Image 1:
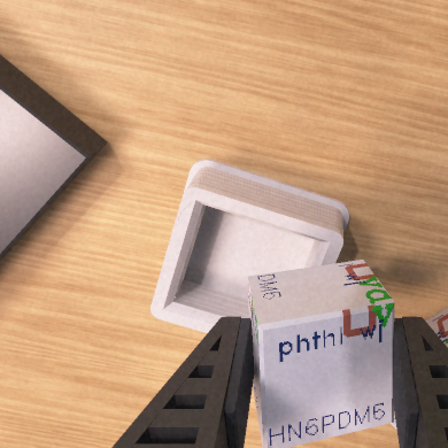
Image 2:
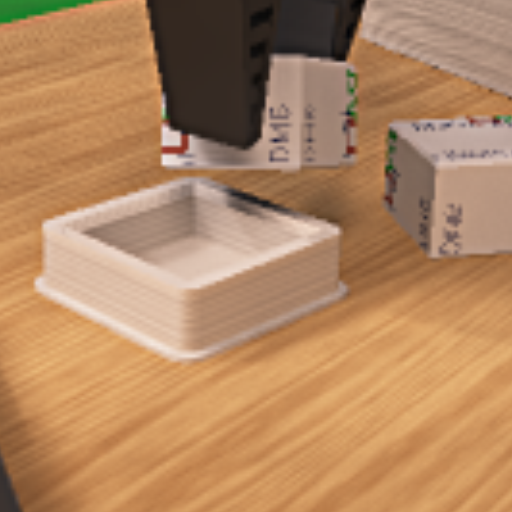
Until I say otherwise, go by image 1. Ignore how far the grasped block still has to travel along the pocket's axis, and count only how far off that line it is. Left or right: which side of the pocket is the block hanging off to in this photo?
right
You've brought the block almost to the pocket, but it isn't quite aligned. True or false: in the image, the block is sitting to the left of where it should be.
False
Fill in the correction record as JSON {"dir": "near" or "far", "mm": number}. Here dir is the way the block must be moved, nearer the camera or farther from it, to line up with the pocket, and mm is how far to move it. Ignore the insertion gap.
{"dir": "near", "mm": 3.9}
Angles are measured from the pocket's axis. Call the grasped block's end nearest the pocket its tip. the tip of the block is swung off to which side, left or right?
left
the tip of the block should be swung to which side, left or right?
right
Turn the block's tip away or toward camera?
toward
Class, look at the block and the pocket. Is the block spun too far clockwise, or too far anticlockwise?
anticlockwise
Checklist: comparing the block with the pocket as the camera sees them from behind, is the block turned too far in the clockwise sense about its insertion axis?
No
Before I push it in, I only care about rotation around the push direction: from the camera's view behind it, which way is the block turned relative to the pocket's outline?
Counterclockwise
